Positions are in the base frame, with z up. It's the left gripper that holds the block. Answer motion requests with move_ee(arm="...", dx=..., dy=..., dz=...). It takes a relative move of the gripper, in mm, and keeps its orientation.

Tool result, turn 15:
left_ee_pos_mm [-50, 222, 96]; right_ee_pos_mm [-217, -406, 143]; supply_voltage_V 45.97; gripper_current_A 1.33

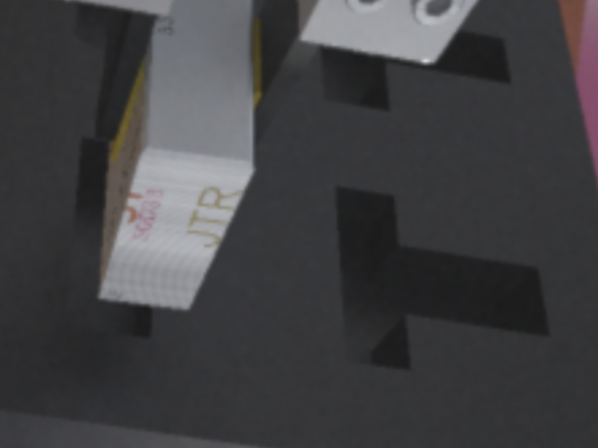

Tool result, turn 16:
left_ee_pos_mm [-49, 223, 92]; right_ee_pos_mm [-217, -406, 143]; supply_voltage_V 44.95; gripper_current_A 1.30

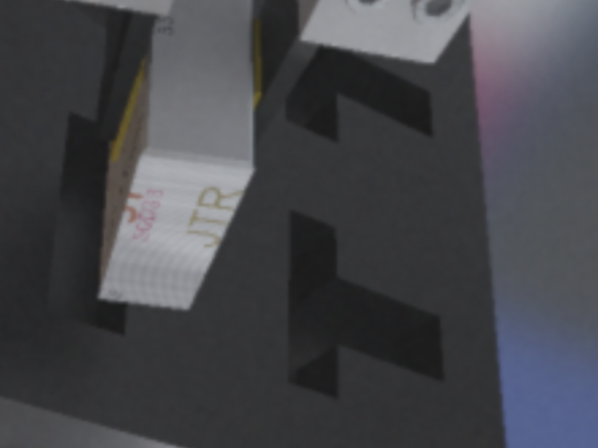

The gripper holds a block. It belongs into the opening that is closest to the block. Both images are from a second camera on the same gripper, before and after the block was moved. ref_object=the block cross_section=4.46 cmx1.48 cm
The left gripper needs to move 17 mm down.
move_ee(arm="left", dx=0, dy=0, dz=-17)
